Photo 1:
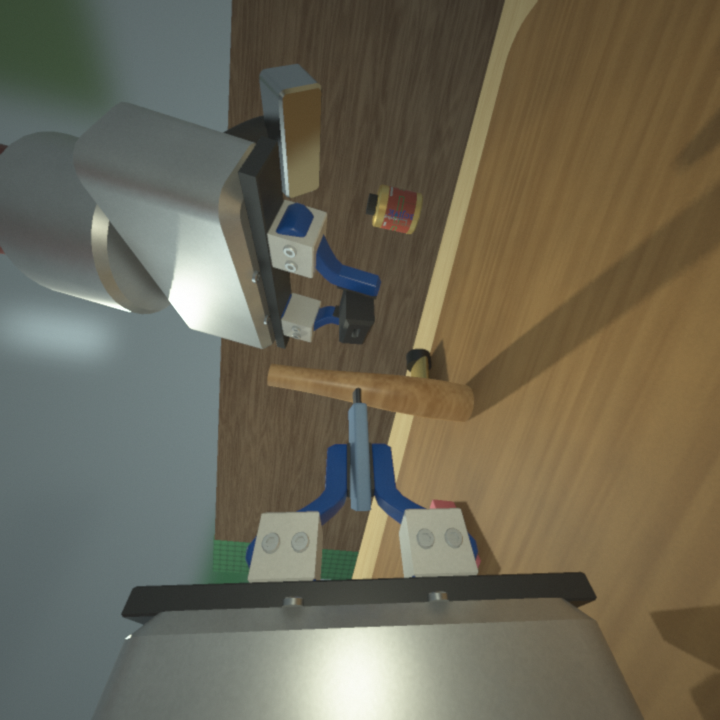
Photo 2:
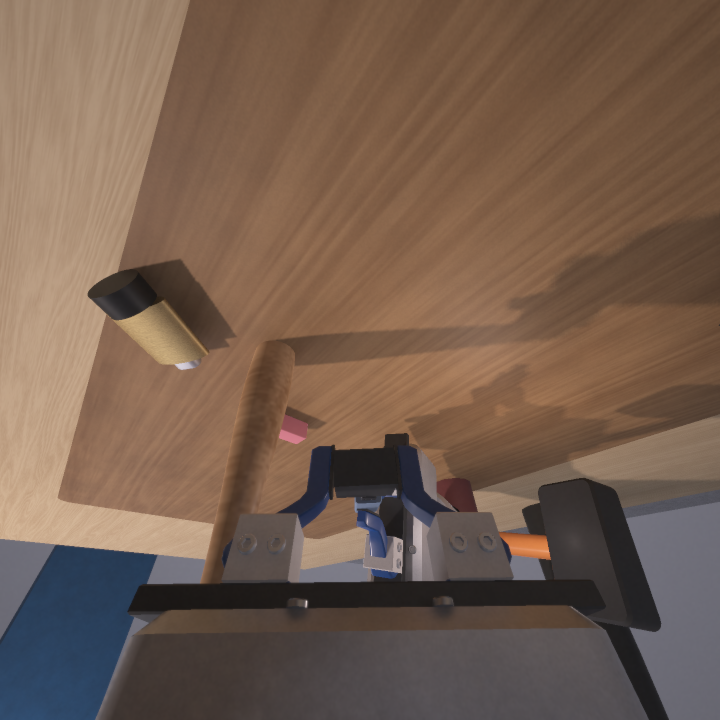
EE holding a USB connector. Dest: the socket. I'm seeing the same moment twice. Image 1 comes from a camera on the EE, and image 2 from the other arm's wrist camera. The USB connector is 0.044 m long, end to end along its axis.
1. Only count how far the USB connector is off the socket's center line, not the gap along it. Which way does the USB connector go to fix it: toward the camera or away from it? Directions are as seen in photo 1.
Away from the camera, 1.7 mm.
